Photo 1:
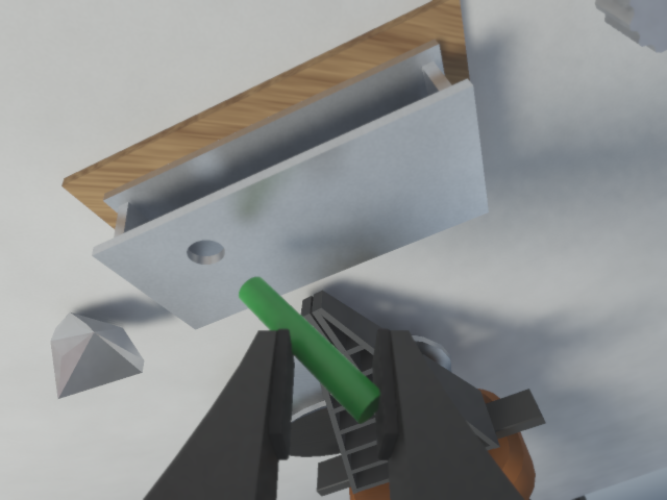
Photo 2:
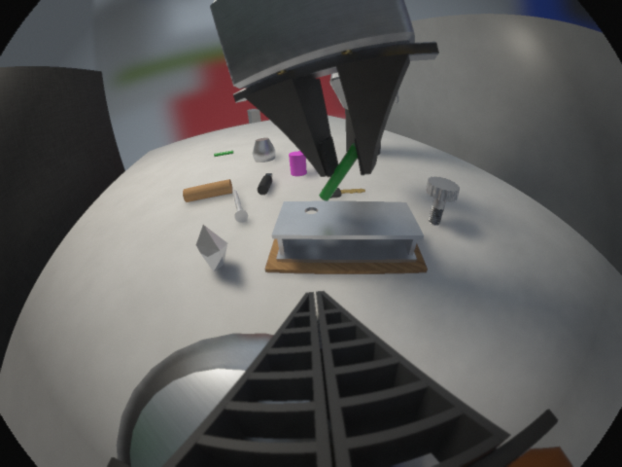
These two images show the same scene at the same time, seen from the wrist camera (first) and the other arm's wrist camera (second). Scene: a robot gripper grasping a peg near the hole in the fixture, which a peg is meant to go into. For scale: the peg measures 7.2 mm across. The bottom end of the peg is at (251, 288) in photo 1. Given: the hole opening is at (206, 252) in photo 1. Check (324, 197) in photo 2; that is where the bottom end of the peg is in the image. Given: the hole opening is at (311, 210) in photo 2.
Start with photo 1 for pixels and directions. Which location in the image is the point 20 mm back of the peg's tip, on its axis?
(304, 341)

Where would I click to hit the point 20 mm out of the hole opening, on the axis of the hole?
(207, 319)

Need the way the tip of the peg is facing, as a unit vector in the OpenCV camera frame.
[-0.67, -0.52, 0.53]

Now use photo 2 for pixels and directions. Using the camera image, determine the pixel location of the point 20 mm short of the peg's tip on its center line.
(339, 173)

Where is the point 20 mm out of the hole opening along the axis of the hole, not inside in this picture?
(309, 184)

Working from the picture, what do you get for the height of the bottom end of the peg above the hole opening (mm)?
13 mm

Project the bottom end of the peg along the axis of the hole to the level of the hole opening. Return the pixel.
(324, 214)

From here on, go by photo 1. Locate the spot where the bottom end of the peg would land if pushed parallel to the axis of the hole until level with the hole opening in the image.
(247, 249)

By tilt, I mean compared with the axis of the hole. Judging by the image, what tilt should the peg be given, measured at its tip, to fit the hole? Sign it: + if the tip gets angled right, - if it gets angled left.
29°

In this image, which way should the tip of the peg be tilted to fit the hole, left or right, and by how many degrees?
Right, 29 degrees

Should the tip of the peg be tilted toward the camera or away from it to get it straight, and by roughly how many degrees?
Toward the camera, 9°

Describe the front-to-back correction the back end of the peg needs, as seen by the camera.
Leaning away from the camera

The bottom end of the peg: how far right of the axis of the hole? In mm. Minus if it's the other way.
10

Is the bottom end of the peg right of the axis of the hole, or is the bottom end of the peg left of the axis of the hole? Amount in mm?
Right, 10 mm
